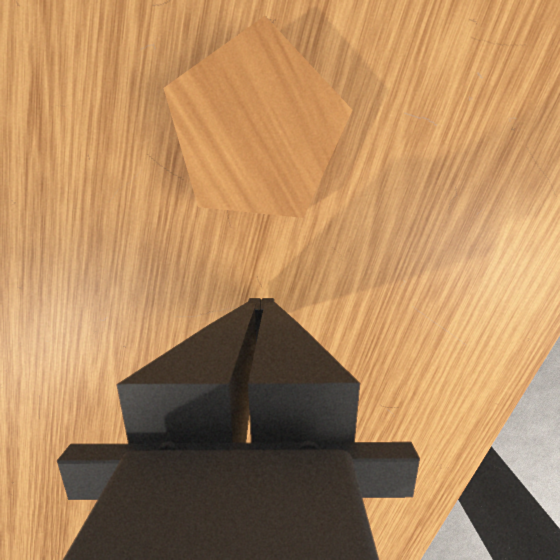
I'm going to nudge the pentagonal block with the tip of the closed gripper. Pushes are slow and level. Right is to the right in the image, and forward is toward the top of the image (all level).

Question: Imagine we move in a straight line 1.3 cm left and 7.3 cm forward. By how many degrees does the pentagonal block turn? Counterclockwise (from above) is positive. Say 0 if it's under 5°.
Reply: -6

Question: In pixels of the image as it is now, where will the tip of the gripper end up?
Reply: [234, 183]

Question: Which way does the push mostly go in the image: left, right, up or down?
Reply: up

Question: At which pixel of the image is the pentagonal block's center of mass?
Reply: [258, 137]

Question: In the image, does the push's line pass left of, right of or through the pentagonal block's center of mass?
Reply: Left of it
